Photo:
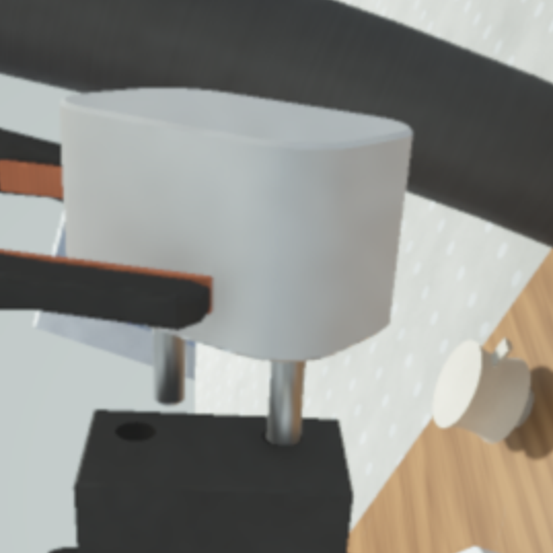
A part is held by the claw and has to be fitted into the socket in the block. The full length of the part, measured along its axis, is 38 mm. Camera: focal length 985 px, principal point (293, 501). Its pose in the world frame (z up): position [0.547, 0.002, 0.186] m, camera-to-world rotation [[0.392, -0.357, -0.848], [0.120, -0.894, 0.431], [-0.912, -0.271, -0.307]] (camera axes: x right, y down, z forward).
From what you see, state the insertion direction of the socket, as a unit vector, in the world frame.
[-0.78, -0.53, -0.33]
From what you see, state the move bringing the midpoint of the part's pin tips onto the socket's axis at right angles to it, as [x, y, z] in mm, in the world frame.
[0.9, -2.5, 2.0]
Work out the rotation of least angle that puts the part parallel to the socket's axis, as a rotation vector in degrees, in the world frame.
[1, 0, -3]
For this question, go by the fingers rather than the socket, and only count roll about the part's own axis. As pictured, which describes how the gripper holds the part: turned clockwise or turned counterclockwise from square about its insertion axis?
It's held turned clockwise from square.
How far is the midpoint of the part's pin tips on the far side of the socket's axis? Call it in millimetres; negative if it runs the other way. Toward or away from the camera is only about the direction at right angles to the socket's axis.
+2.7
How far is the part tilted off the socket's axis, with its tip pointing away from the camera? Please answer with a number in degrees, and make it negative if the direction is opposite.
-3
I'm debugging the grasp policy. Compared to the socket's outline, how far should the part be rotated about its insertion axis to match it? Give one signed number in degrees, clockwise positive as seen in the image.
-37°
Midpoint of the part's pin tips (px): (224, 420)
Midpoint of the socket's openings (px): (209, 434)
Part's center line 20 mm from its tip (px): (229, 271)
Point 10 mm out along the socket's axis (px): (211, 363)
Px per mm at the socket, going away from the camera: 3.7
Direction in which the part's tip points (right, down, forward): [-0.07, 0.87, 0.48]
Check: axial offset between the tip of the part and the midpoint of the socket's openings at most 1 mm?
Yes
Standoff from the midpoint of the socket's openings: 0.7 mm
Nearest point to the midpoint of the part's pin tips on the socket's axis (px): (209, 429)
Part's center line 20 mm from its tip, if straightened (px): (229, 274)
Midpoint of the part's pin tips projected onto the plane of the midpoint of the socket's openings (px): (223, 425)
